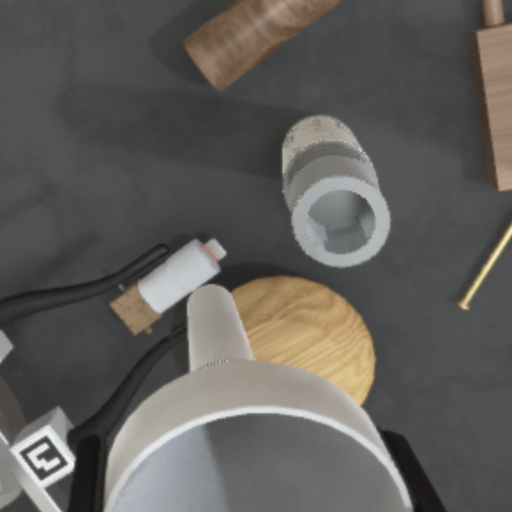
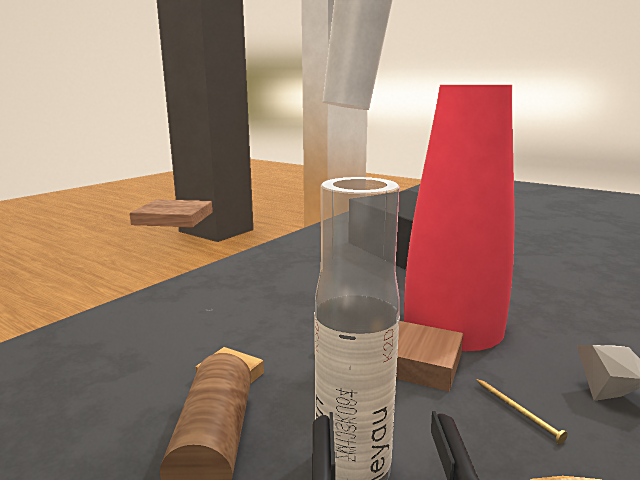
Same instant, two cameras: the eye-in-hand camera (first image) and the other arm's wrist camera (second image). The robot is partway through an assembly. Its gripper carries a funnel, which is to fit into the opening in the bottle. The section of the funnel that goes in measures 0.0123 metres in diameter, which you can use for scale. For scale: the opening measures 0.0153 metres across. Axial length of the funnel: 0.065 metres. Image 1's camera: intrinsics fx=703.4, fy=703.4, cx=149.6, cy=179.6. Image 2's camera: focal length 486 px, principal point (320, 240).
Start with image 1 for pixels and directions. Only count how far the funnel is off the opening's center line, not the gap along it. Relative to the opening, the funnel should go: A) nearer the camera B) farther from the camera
A
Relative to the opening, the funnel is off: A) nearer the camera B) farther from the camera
B
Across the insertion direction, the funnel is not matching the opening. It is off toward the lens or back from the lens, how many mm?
Back from the lens, 12 mm.
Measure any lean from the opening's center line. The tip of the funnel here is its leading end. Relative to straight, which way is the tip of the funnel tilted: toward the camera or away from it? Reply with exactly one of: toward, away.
toward
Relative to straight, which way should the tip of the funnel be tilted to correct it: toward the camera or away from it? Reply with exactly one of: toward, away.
away
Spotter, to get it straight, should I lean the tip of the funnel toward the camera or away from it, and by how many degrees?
Away from the camera, 4°
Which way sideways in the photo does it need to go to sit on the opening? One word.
right
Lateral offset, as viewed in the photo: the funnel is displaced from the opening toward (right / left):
Left
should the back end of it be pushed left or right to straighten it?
left
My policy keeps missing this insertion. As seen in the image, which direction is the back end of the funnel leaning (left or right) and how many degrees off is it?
Right, 10 degrees
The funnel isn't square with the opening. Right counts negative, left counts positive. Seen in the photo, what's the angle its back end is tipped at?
-10°
